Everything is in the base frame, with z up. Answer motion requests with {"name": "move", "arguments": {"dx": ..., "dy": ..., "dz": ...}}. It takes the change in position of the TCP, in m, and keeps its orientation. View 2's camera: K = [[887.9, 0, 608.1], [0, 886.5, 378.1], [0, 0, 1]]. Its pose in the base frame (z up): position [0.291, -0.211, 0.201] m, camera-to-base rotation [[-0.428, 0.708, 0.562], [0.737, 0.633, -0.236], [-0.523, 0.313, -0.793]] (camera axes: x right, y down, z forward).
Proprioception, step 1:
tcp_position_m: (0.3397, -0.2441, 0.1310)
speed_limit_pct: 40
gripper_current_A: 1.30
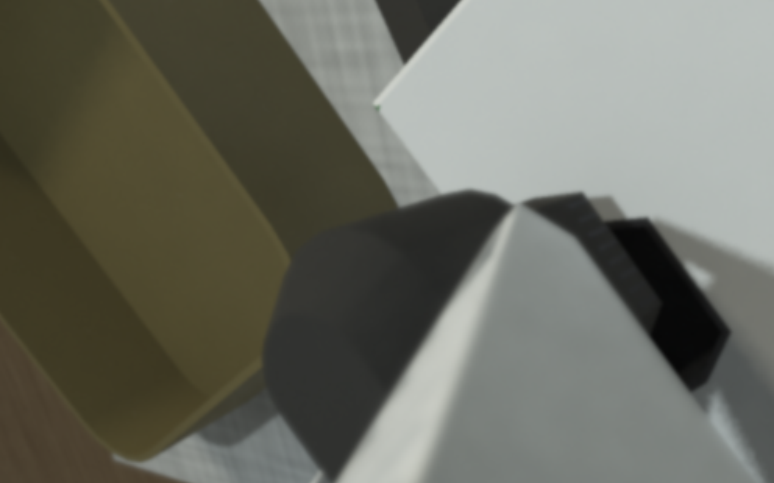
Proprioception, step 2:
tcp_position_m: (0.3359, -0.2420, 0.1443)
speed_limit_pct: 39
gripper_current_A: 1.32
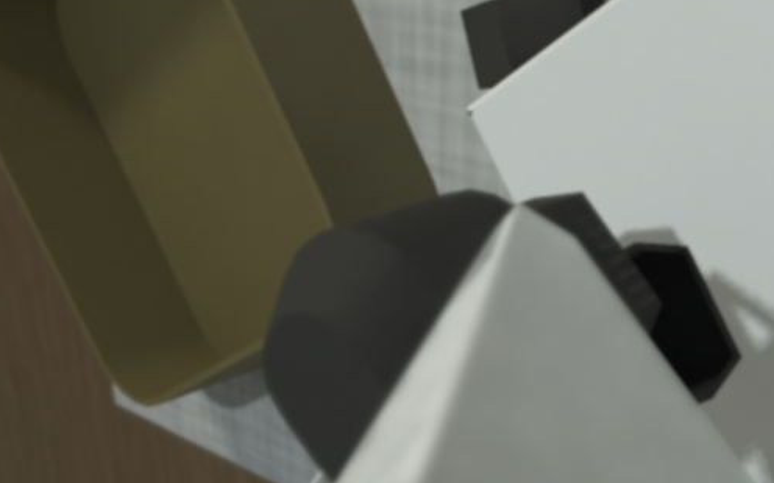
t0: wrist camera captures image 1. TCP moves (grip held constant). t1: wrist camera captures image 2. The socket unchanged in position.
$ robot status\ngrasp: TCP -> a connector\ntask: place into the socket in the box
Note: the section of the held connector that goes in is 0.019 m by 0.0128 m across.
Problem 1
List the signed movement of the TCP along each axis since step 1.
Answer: (-0.0038, 0.0021, 0.0133)
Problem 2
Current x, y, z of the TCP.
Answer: (0.3359, -0.2420, 0.1443)
